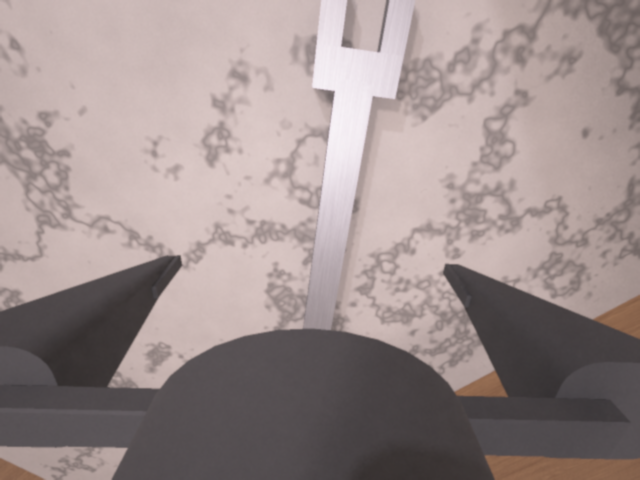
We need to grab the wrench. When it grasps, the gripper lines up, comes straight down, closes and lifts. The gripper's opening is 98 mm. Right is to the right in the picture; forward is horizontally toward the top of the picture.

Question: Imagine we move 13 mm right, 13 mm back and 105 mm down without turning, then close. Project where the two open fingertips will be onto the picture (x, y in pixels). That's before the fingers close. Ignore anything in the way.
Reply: (262, 201) and (406, 205)

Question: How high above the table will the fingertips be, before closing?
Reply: 8 mm

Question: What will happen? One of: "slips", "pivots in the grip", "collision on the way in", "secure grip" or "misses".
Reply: secure grip

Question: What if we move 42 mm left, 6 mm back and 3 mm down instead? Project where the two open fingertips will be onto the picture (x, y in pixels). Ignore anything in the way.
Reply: (80, 270) and (332, 278)

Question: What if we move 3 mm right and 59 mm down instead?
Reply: (228, 206) and (411, 212)

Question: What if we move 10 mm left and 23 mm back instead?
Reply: (167, 310) and (409, 316)

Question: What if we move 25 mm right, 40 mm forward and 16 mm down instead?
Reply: (247, 143) and (514, 153)
